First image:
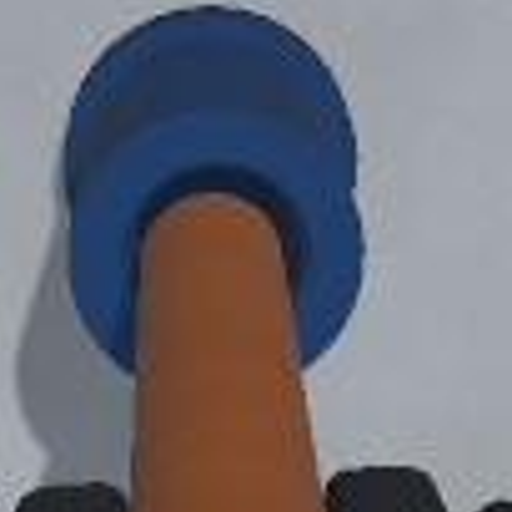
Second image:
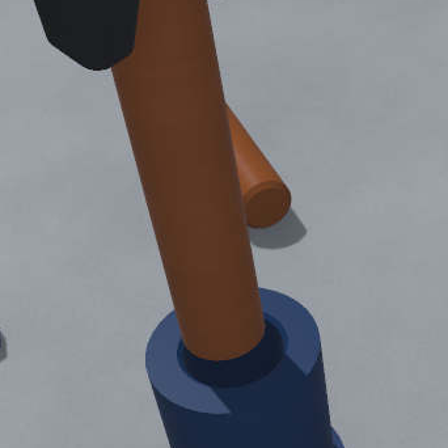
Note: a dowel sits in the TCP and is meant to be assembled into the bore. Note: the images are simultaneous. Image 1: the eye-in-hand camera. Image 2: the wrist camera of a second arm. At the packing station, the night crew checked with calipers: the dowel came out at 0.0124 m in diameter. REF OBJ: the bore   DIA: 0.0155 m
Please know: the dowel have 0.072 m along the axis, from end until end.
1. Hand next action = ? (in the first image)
It's lined up and straight, so guide it straight in.
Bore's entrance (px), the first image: (216, 256)
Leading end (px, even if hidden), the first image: (211, 258)
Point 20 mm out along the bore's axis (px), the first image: (222, 335)
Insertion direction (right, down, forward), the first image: [-0.06, -0.13, 0.99]
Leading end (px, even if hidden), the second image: (224, 335)
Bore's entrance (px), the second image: (232, 346)
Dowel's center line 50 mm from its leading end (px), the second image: (156, 25)
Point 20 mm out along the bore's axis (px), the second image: (210, 244)
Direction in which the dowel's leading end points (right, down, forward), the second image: [0.07, 0.67, 0.74]
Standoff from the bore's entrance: 2.4 mm
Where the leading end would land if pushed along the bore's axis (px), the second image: (227, 347)
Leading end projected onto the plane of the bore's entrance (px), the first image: (210, 249)
